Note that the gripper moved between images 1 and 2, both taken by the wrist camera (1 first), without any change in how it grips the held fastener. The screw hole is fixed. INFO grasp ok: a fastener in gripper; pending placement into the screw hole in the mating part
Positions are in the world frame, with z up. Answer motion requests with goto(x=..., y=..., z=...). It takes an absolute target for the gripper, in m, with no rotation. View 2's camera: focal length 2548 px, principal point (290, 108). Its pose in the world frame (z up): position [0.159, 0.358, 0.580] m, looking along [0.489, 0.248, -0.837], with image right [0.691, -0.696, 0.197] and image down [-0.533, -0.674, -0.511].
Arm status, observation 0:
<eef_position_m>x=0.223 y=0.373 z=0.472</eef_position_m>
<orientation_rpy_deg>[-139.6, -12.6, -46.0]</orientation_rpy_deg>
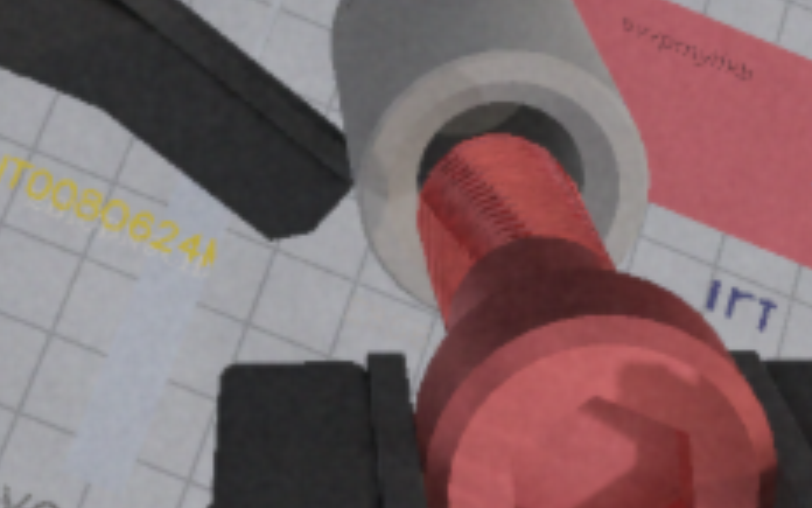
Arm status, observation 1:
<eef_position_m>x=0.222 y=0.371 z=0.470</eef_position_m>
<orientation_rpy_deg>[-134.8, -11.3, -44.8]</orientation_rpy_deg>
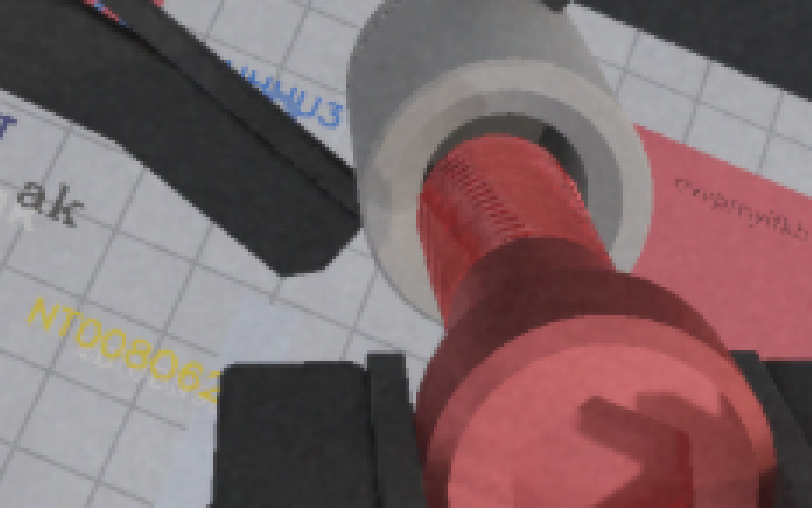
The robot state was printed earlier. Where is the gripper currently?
x=0.222 y=0.371 z=0.470

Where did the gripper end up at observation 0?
x=0.223 y=0.373 z=0.472

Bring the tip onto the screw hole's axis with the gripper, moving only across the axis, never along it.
goto(x=0.222, y=0.369, z=0.469)
